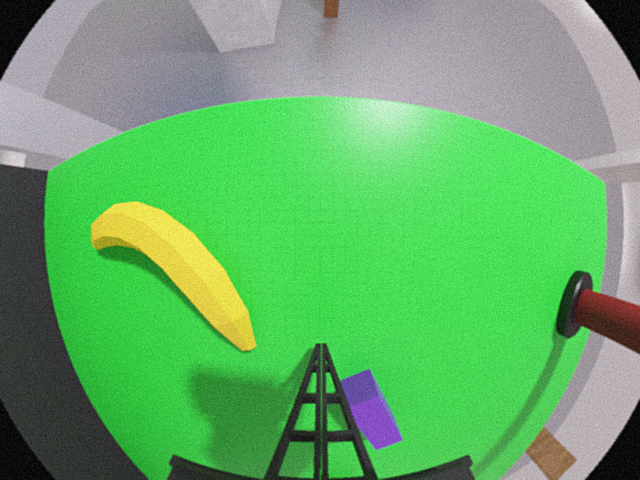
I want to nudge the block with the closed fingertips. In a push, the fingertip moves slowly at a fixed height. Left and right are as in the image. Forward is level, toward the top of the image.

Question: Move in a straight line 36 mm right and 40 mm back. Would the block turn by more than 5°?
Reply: Yes.
